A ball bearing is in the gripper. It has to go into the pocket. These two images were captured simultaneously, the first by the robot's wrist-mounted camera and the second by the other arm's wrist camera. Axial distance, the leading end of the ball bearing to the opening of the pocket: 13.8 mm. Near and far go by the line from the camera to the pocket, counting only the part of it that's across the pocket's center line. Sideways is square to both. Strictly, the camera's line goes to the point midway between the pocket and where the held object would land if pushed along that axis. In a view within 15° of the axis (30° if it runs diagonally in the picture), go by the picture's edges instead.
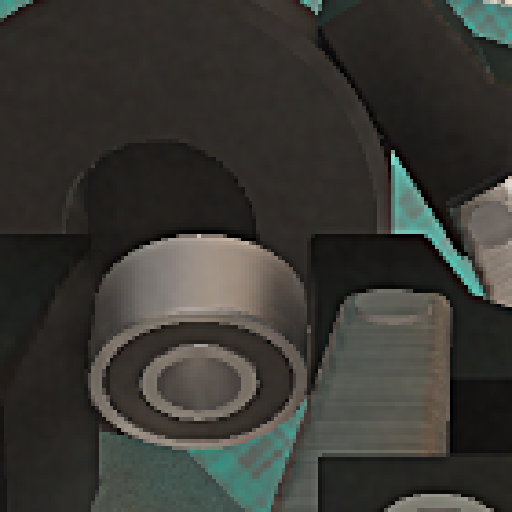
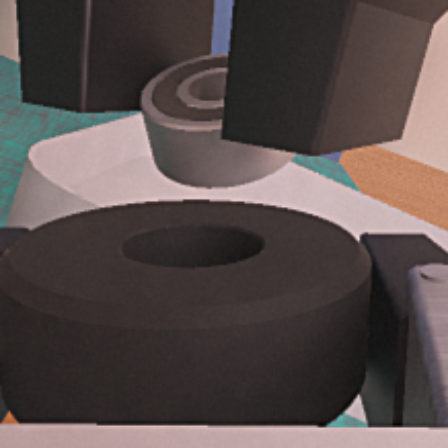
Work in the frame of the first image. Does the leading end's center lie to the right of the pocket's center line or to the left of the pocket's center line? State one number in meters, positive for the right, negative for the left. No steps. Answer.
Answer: 0.0064
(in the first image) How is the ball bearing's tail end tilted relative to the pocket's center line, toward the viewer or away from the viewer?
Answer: away
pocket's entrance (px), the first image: [158, 233]
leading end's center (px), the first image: [202, 309]
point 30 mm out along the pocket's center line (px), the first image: [76, 383]
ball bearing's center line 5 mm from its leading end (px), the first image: [200, 356]
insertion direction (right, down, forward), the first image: [0.05, -0.21, 0.98]
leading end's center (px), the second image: [227, 143]
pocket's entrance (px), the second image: [192, 242]
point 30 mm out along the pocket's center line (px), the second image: [192, 6]
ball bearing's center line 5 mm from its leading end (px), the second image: [221, 106]
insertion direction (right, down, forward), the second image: [-0.02, 0.99, 0.16]
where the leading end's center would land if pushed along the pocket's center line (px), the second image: [226, 254]
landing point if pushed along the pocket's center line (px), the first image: [224, 249]
